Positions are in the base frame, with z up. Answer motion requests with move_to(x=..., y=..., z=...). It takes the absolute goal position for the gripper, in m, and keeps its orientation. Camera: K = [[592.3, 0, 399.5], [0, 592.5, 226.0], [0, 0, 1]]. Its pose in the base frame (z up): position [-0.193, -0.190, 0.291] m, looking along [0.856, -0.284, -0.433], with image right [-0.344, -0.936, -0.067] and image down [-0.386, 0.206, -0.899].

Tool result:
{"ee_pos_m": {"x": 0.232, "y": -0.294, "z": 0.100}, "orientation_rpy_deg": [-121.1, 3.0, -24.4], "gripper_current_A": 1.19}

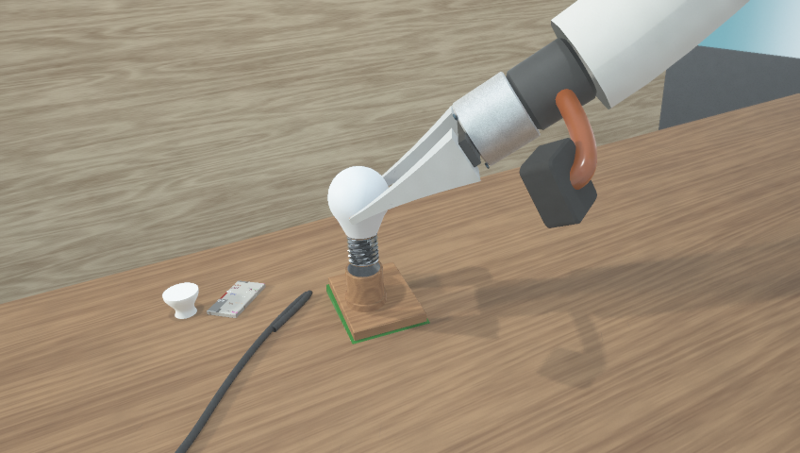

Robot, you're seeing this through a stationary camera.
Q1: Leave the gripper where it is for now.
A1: move_to(x=0.232, y=-0.294, z=0.100)
